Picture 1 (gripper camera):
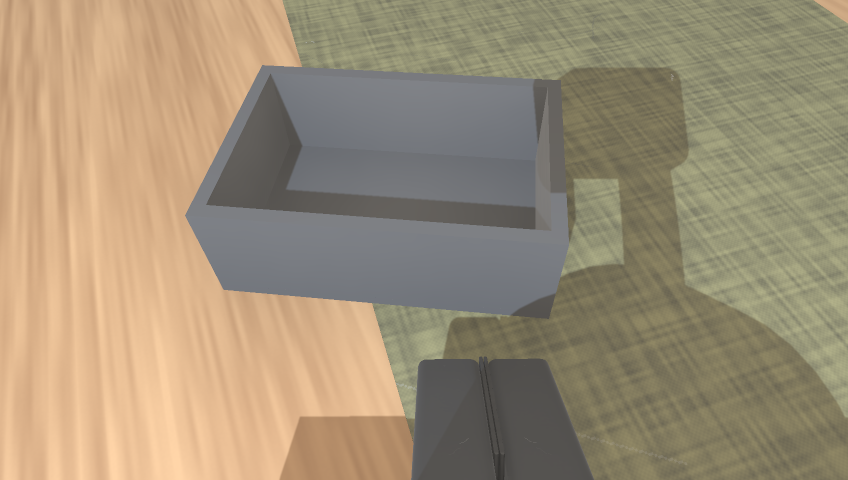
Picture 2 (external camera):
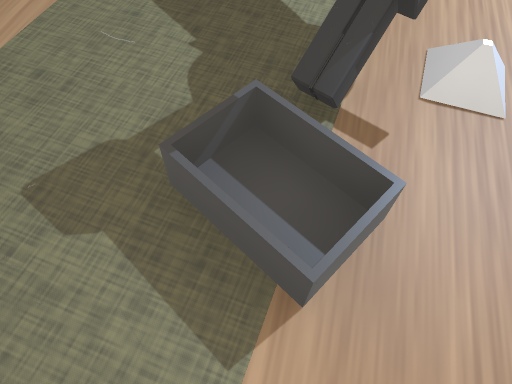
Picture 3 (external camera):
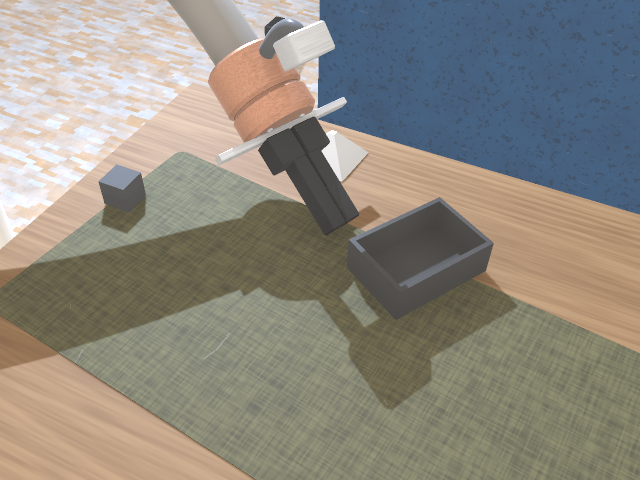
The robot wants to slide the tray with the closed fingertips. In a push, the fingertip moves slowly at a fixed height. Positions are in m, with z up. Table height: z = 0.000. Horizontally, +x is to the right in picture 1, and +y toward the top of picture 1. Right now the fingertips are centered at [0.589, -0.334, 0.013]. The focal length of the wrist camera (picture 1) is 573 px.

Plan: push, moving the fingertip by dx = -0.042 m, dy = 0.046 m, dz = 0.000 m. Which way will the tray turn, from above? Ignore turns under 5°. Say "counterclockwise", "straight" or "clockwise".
clockwise

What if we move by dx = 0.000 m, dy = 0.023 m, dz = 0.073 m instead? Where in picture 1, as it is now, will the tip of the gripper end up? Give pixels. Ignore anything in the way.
[498, 69]

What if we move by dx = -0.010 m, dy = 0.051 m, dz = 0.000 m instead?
[437, 231]

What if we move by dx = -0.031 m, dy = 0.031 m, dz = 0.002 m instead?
[354, 286]

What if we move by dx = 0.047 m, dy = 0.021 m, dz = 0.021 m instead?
[694, 272]
